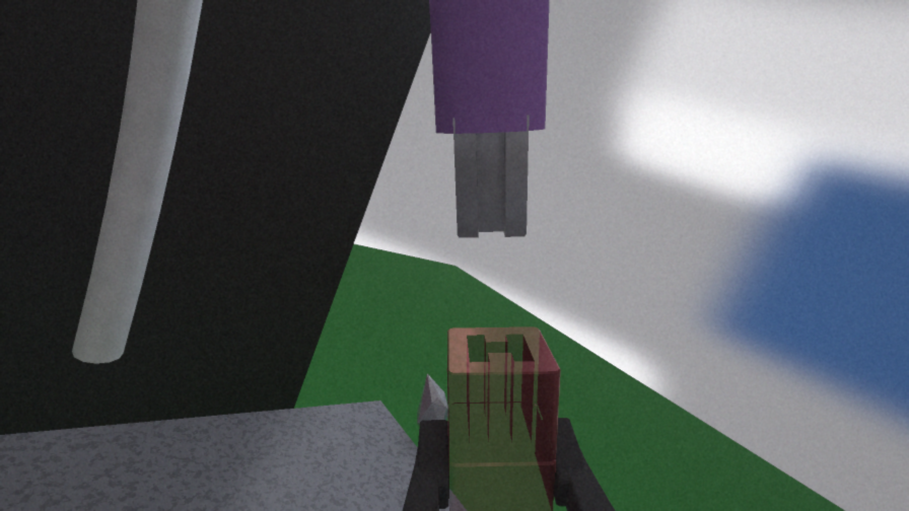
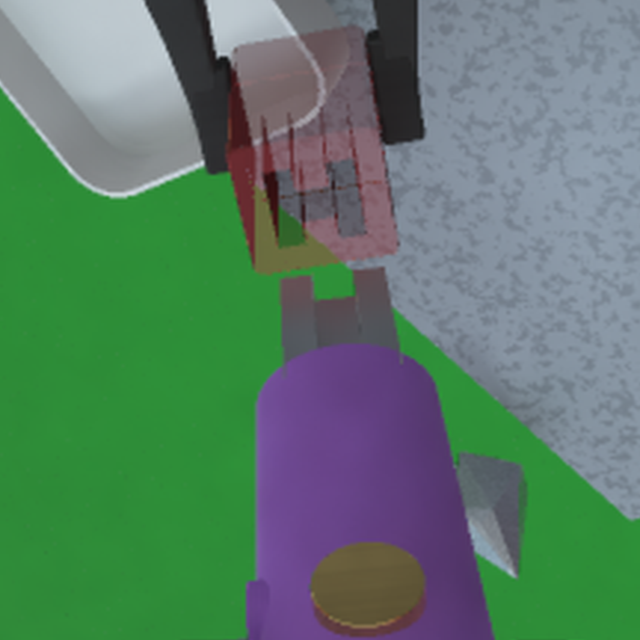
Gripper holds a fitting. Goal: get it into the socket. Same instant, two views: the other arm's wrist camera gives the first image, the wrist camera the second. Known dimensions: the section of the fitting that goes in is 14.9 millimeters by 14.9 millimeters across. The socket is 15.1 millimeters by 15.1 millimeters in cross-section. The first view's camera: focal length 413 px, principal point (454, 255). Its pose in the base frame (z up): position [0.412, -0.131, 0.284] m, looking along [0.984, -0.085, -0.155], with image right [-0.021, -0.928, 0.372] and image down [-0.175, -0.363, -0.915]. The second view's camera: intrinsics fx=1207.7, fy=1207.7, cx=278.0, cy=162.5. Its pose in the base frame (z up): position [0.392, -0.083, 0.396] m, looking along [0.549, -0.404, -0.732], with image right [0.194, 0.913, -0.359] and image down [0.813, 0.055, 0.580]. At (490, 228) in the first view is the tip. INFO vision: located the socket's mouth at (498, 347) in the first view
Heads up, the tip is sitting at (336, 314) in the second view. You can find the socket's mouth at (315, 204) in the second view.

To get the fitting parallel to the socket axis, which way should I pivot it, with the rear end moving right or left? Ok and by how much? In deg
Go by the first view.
right, 1°
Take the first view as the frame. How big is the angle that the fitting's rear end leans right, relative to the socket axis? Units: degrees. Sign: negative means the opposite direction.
-1
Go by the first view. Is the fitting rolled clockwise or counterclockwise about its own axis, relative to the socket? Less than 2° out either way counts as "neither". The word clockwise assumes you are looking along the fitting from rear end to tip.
clockwise
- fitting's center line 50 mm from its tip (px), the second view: (365, 563)
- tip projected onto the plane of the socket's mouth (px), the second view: (327, 202)
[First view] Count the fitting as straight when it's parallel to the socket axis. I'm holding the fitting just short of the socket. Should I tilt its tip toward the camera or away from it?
Toward the camera.
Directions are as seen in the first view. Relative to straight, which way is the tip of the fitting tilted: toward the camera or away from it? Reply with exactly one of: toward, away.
away
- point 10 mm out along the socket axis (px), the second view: (317, 238)
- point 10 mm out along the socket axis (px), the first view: (498, 309)
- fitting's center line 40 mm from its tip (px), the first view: (489, 37)
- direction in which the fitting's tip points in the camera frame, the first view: [0.04, 0.94, 0.33]
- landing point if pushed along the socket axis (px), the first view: (489, 347)
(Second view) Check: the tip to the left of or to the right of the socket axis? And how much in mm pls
right, 2.1 mm
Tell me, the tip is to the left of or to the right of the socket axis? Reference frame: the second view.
right
